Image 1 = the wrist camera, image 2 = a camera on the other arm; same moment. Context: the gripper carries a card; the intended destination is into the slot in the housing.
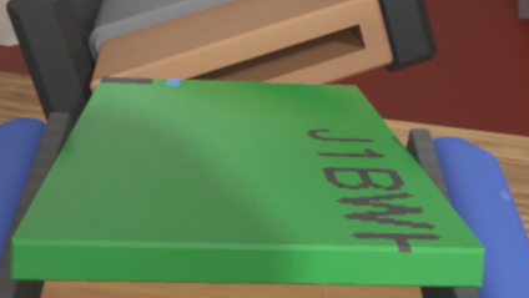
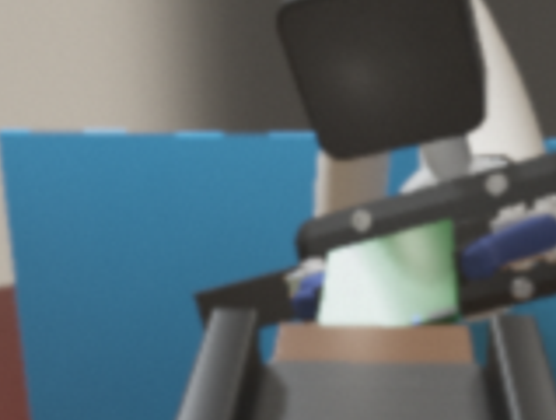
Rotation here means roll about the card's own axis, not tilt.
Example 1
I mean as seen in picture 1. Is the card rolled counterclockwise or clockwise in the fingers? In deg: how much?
0°
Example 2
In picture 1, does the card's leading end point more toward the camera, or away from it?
away
